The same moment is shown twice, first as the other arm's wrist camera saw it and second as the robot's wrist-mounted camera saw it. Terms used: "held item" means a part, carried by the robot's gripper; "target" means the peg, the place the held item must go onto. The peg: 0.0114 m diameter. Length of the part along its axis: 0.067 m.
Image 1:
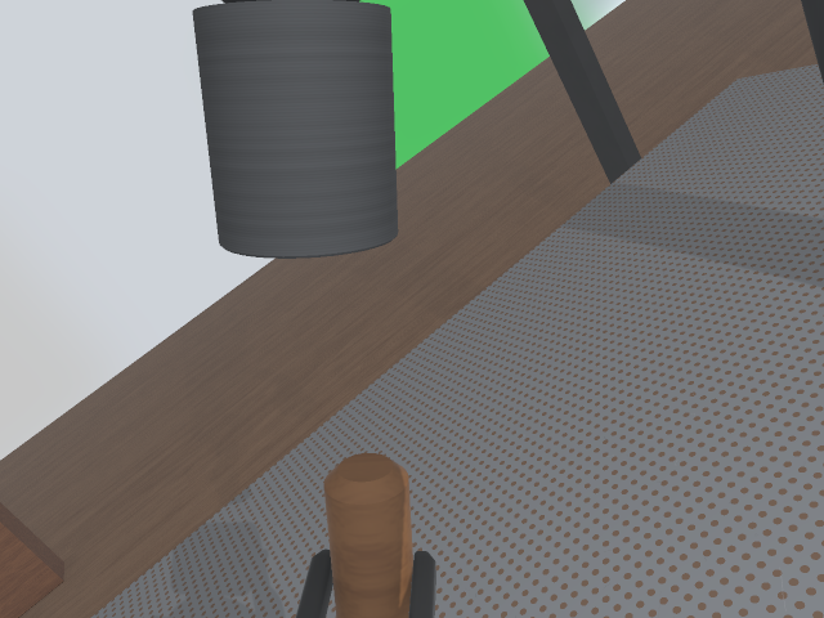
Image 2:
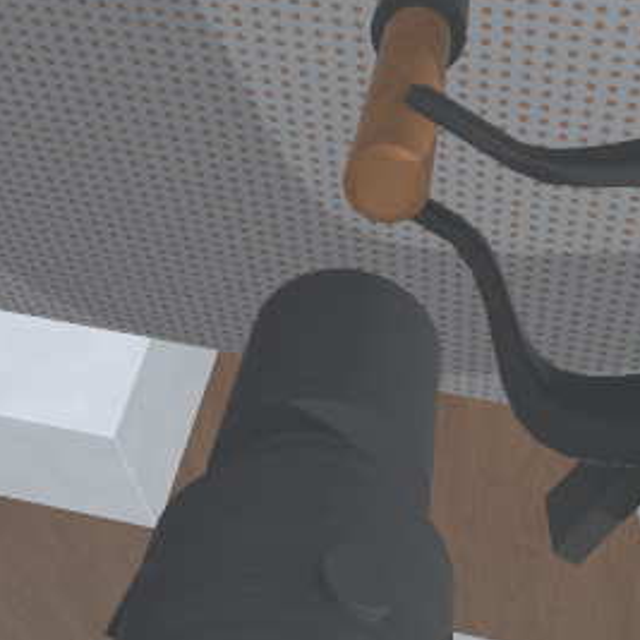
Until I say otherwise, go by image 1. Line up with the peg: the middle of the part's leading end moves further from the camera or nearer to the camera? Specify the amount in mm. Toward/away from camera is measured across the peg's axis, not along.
0.3 mm further
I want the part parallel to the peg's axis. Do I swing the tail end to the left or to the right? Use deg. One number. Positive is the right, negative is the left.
-1
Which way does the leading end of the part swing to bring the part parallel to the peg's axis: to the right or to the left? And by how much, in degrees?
1 degree right
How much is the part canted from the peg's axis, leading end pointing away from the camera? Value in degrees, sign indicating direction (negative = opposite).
0
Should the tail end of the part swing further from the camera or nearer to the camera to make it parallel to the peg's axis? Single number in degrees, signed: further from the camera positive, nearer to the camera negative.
0
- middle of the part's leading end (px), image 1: [310, 237]
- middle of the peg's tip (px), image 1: [365, 466]
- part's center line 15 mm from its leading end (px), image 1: [300, 105]
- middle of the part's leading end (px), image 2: [345, 351]
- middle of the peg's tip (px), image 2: [385, 191]
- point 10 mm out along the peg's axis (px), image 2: [377, 227]
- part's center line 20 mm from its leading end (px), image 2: [323, 463]
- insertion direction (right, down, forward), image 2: [0.11, -0.45, 0.89]
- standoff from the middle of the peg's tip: 31.4 mm
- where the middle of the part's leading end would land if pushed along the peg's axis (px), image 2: [373, 220]
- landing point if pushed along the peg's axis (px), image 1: [331, 471]
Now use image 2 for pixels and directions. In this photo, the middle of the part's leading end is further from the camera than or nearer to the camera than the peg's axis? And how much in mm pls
4.4 mm further
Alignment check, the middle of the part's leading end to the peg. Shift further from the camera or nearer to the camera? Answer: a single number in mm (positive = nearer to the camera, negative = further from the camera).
4.4
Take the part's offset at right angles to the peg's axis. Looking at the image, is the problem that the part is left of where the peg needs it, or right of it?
It's left of it.
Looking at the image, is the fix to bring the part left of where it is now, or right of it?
The fix is to bring it right.
